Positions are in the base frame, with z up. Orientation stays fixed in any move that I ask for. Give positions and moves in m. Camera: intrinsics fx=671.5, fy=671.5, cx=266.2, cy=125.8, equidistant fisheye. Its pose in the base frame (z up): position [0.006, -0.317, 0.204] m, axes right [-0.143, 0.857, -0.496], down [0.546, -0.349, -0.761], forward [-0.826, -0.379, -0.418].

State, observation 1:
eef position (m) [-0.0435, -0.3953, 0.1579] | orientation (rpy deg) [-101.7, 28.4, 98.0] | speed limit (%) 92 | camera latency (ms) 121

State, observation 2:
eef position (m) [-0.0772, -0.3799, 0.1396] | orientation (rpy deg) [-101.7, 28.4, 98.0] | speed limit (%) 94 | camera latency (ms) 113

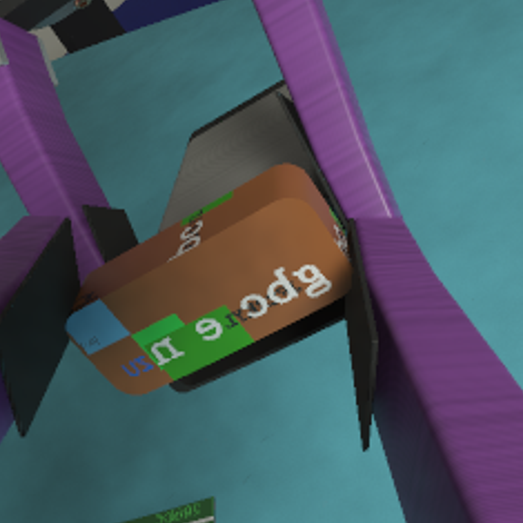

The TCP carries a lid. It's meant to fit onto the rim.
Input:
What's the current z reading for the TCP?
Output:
0.1396 m

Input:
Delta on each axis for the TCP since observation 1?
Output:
[-0.0337, 0.0154, -0.0183]

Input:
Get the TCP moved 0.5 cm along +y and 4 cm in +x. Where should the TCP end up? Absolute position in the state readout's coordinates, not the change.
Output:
[-0.0372, -0.3749, 0.1396]

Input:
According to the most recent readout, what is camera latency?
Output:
113 ms
